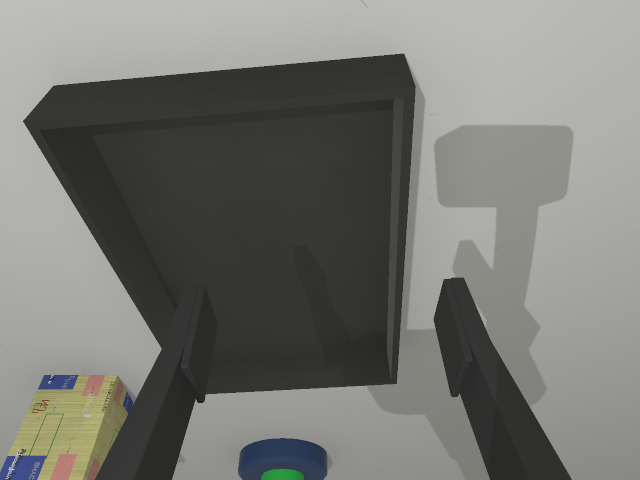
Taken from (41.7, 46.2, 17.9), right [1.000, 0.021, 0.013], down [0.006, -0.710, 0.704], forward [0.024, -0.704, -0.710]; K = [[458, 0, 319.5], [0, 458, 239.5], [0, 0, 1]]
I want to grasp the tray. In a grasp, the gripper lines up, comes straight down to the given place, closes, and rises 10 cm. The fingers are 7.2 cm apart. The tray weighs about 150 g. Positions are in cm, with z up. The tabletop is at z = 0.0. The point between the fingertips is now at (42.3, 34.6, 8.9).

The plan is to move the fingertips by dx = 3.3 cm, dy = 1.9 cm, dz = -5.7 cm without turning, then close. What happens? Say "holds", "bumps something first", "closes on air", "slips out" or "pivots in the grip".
closes on air
